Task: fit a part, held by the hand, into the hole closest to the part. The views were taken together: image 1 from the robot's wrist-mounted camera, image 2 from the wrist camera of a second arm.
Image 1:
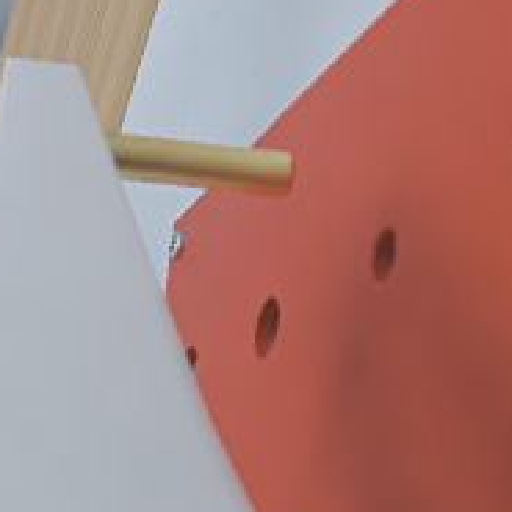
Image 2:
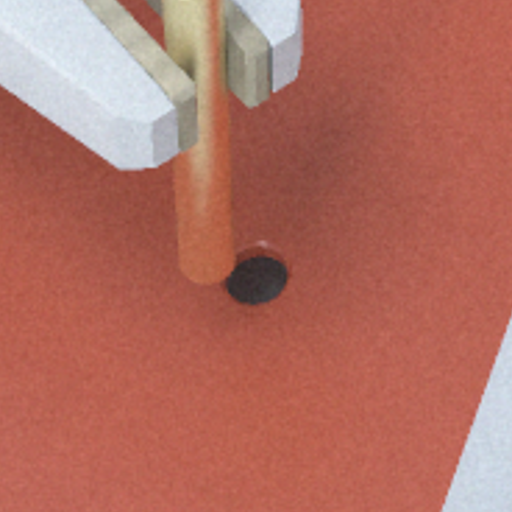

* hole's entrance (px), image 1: (381,255)
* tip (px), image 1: (288,175)
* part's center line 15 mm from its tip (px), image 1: (121,156)
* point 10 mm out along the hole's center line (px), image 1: (276,230)
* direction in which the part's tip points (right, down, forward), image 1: [0.99, 0.12, 0.04]
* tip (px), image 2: (207,263)
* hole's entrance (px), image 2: (255,273)
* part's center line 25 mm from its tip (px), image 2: (196,51)
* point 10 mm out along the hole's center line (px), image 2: (239,208)
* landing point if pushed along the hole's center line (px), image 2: (225,328)
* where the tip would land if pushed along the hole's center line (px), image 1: (396,202)

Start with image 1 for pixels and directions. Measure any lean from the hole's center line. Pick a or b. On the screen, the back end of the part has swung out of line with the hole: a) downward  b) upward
a

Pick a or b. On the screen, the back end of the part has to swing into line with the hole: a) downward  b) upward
b

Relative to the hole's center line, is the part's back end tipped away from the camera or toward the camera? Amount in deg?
away, 3°

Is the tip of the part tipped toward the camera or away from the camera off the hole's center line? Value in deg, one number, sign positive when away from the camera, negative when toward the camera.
-3

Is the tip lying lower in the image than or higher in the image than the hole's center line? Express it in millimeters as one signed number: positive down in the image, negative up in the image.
-4.9

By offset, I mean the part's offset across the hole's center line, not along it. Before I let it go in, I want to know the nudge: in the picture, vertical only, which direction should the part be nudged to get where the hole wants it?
Down
